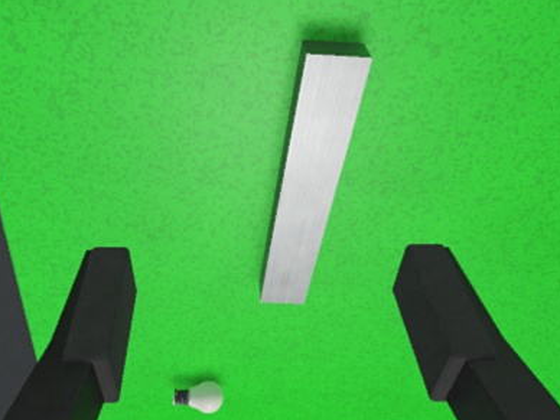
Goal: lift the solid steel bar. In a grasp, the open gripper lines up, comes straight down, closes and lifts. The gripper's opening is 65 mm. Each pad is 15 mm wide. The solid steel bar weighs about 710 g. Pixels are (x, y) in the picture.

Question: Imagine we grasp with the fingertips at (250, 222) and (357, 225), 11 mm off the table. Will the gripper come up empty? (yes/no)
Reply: no
